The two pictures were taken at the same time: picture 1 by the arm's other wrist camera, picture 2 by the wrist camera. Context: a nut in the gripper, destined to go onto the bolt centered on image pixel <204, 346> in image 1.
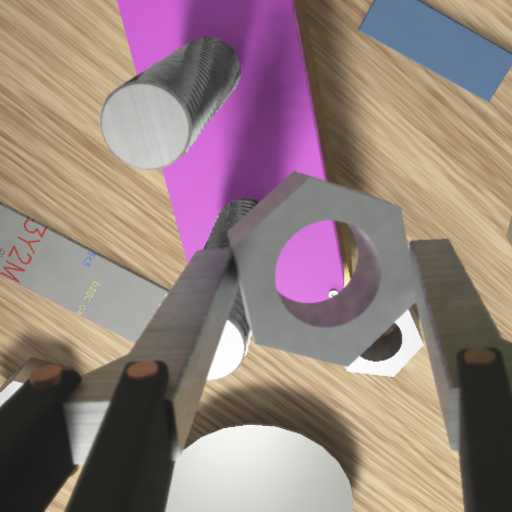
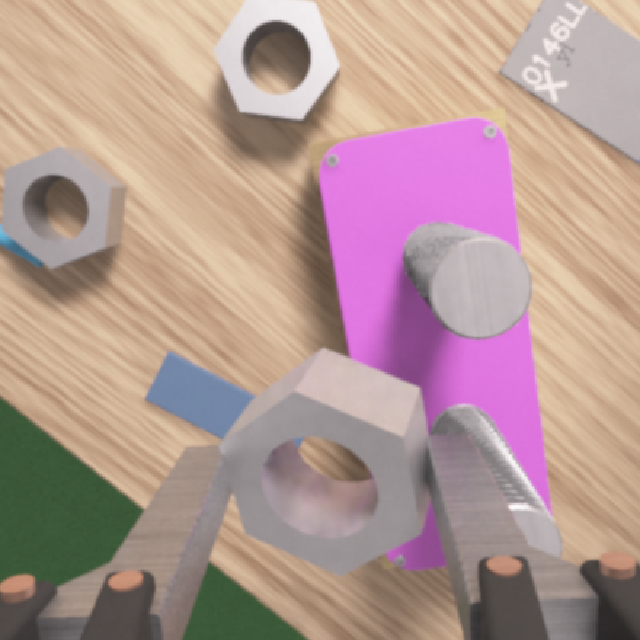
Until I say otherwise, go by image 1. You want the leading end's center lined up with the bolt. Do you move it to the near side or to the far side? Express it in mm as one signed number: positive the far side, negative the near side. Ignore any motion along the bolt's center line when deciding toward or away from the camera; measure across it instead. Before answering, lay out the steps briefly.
Image 1: leading end at (311, 255), bolt at (204, 346)
Image 2: leading end at (343, 436), bolt at (481, 289)
Let g be the gap along the axis, d the offset away from image 1's camera, and s the offset to the right in image 1
s ≈ 21.9 mm
In image 1 it looks -28.7 mm out along the axis: 0.57 g + 0.82 d - 0.08 s = -28.7
In image 2 it looks 43.9 mm across the axis (down is positive): -0.93 d + 0.38 s = 43.9
Solving: g = 7.8 mm, d = -38.3 mm
Answer: 38.3
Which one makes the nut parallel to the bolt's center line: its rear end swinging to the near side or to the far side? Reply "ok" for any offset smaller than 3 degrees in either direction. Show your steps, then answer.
Leading end at (311, 255)
20 mm back along its center line: (328, 274)
If it were straight, that would be at (308, 294)
The difference has a component of 22.2 px to the near side
At about 4.01 px/mm, that's 22.2 / 4.01 = 5.5 mm
Its rear end leans asin(5.5 / 20) = 16° that way, so its leading end points to the far side
Answer: Far side
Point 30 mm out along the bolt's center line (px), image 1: (180, 416)
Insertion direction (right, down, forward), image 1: [0.02, -0.32, 0.95]
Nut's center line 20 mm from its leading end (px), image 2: (319, 488)
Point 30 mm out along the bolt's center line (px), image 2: (508, 310)
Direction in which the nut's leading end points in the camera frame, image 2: [0.26, -0.43, 0.86]
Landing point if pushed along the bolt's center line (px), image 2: (344, 425)
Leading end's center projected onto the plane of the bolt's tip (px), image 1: (312, 242)
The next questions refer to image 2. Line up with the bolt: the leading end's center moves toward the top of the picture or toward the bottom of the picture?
Up
